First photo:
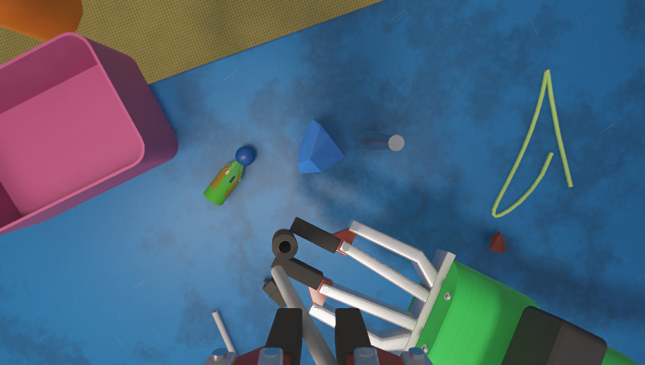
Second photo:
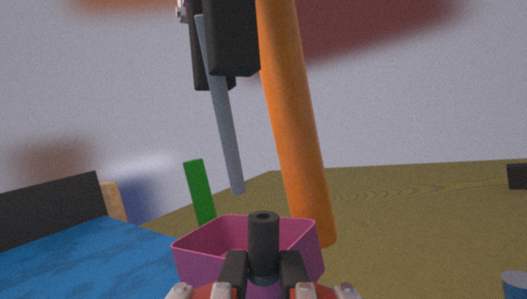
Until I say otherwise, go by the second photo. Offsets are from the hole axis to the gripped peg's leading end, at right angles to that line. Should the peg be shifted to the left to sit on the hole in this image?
No

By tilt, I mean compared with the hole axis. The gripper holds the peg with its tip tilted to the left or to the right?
The tip is tilted to the right.

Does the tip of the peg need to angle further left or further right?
Further left

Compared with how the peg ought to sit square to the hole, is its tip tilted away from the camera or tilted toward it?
Away from the camera
